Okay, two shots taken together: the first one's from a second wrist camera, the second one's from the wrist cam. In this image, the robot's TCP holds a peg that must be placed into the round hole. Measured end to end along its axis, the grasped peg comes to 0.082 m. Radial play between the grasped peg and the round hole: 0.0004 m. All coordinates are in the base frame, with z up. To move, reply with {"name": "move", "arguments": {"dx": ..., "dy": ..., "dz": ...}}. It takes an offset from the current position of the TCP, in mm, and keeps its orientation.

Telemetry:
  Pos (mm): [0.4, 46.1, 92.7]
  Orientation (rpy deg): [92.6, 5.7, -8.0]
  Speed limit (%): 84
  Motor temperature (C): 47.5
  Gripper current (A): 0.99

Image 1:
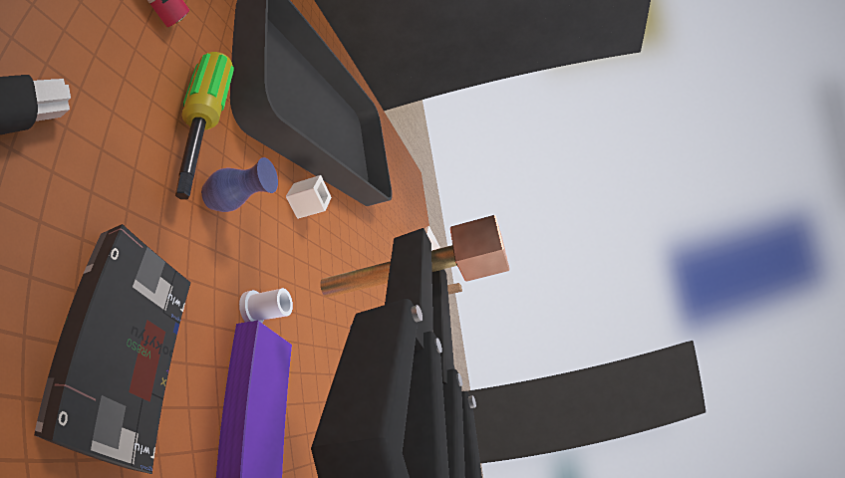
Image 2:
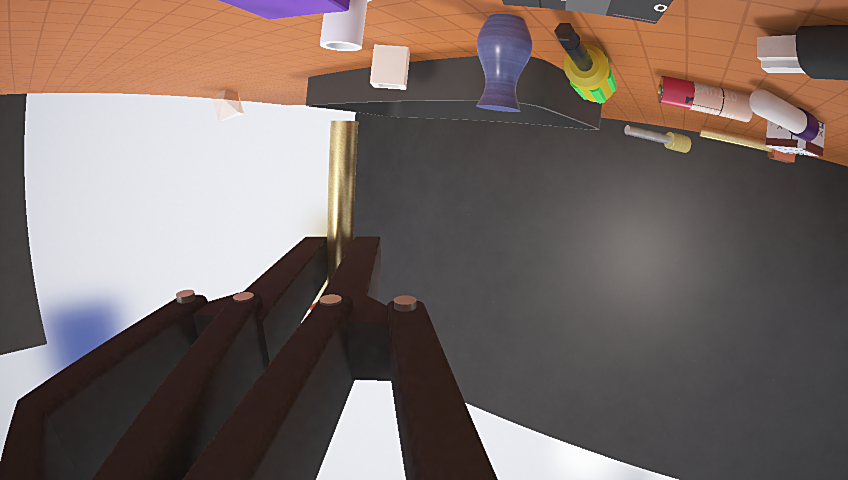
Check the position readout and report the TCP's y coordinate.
46.1 mm

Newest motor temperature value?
47.5 C

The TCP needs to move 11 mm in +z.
{"name": "move", "arguments": {"dx": 0.0, "dy": 0.0, "dz": 11.0}}
